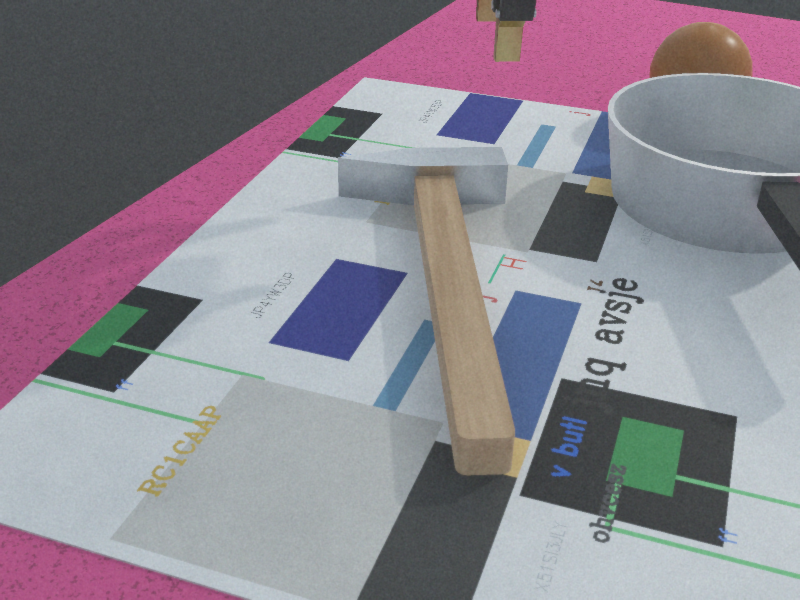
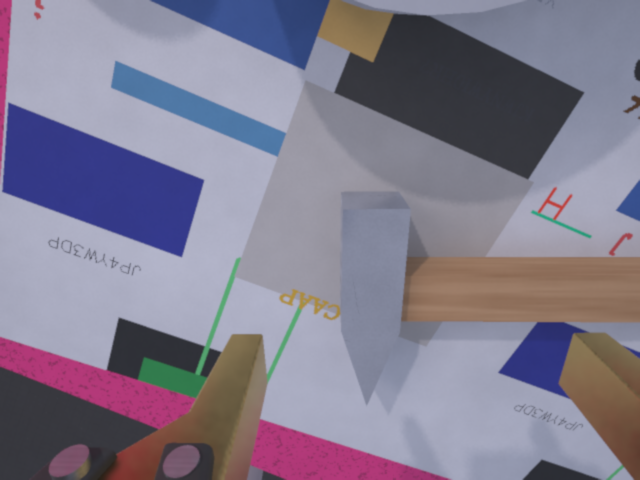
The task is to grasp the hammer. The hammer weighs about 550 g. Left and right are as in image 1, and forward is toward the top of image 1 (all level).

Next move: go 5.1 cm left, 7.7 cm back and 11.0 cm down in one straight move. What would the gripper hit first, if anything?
The hammer
